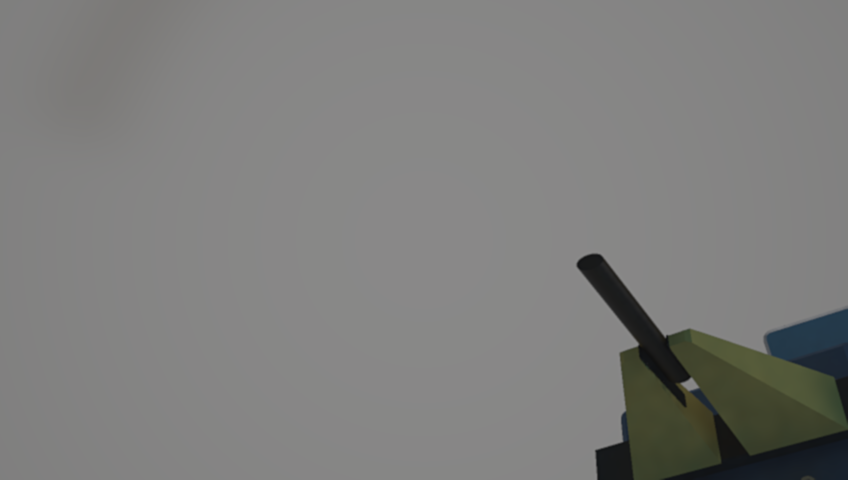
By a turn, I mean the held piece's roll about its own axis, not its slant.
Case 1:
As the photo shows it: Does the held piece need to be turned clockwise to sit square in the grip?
no
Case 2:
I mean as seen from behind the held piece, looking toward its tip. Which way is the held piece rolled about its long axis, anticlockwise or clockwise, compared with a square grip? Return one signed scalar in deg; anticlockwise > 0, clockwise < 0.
+18
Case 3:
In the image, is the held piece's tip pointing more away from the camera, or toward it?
toward
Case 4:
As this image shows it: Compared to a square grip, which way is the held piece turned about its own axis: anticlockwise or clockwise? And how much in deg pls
clockwise, 18°
